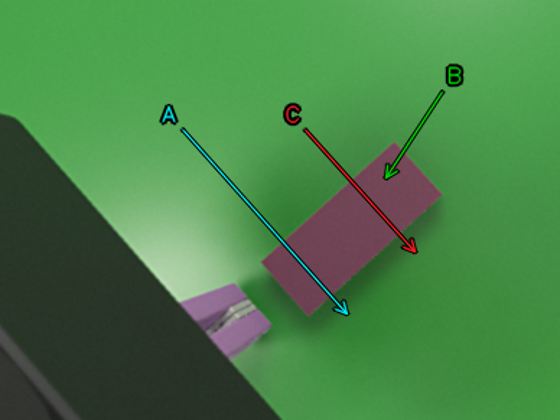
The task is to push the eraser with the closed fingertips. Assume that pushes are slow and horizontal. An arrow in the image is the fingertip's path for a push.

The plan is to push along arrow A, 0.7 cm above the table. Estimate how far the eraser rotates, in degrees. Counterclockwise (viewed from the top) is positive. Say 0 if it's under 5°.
56
